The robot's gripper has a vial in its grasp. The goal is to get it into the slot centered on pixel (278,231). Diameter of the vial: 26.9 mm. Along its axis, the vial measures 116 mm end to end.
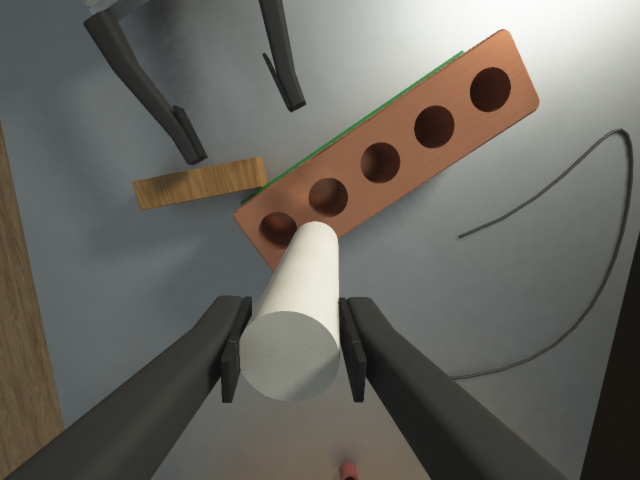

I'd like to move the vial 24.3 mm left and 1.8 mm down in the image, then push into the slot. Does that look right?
Not yet. Tilt the vial's tail end 7 degrees right, pivoting on its tip. Then make that move, and push it straight in.
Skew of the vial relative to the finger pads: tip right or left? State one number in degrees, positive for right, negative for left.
6
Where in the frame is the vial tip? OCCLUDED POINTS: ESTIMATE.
[315, 243]
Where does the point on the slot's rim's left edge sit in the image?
[258, 231]
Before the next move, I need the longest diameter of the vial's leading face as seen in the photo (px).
41
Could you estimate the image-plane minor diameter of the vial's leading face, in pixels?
39
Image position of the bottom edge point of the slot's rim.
[278, 250]
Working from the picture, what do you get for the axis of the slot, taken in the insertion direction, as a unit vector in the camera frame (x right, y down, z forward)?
[-0.04, -0.24, 0.97]
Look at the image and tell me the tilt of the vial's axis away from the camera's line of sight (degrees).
15
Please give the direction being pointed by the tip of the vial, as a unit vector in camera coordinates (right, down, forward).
[0.07, -0.26, 0.96]
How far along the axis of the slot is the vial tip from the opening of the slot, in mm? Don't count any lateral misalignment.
Can't tell exactly from nearly end-on: about 25 to 50 mm. A look from the side would help.
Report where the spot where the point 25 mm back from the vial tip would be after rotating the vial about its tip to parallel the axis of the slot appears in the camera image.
[317, 255]
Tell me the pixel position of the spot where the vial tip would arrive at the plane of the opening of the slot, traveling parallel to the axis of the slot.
[312, 228]
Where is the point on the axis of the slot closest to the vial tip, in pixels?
[273, 247]
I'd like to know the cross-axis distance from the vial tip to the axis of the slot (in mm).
24.4
